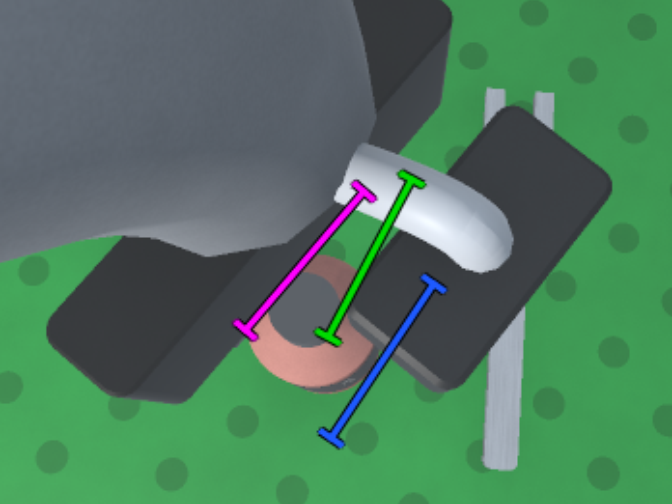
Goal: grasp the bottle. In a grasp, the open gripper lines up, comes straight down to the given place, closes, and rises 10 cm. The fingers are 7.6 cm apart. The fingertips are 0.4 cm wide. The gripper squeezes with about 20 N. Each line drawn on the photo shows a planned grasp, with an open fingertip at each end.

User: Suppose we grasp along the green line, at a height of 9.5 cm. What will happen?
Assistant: A finger hits the bottle on the way in.
